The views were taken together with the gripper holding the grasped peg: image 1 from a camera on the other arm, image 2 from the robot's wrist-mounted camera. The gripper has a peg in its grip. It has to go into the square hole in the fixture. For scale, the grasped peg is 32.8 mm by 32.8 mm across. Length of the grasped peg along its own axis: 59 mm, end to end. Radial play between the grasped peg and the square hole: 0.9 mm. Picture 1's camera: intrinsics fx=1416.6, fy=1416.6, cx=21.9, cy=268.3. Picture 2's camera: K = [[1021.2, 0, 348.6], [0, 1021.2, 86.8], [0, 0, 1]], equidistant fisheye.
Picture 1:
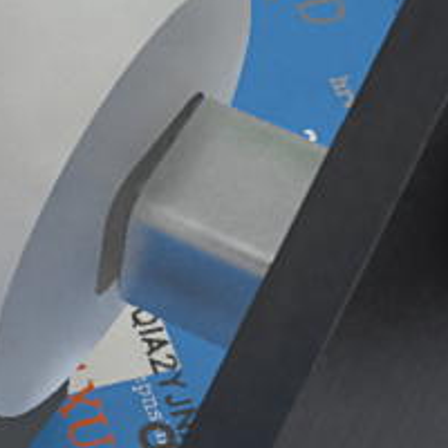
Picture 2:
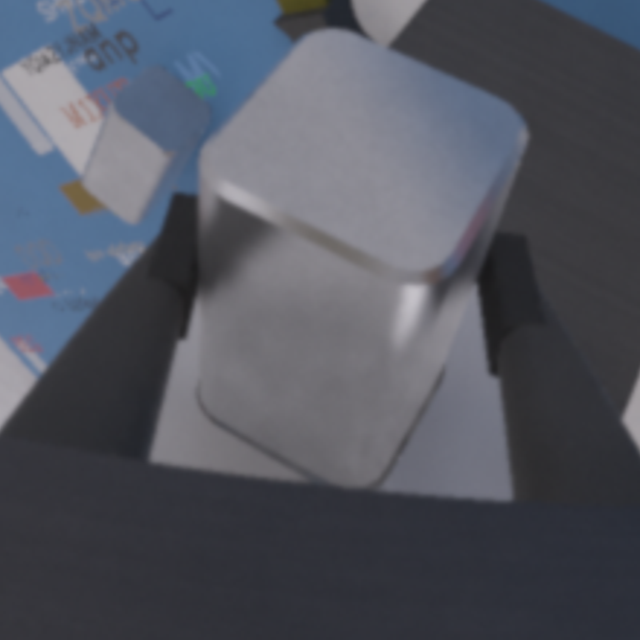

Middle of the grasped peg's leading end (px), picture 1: (158,197)
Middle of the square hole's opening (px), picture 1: (149,195)
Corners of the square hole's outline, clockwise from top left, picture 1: (208,76), (183,192), (92,309), (109,198)
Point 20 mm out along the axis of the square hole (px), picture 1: (242,245)
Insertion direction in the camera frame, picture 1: [-0.83, -0.48, 0.29]
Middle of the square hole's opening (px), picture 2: (324,379)
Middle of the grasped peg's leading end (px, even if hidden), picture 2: (323,377)
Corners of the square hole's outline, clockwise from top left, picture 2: (286,259), (457,354), (367,513), (179,402)
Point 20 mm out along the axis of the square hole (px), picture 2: (346,318)
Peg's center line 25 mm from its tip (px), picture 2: (339,295)
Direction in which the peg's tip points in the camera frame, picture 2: [-0.12, 0.70, 0.70]
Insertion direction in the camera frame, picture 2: [-0.19, 0.69, 0.70]
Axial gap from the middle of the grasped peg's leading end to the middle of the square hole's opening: 2 mm
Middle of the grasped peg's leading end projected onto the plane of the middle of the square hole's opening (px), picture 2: (321,382)
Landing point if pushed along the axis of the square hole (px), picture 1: (149,192)
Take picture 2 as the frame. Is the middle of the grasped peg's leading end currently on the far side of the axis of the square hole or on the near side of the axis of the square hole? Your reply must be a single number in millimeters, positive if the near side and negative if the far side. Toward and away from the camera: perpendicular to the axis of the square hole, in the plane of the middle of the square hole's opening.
1
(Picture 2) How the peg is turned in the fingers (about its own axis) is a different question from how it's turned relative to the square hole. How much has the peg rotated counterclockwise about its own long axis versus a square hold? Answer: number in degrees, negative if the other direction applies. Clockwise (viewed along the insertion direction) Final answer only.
-24
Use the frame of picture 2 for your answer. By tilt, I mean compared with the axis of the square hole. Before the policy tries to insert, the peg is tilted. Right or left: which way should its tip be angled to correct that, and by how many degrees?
Left, 4 degrees
